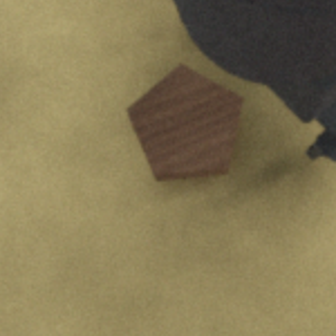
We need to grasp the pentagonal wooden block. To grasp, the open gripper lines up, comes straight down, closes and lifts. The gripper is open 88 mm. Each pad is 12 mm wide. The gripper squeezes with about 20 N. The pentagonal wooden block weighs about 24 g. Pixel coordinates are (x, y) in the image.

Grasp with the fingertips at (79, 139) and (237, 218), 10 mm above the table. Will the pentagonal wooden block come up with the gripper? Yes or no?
No
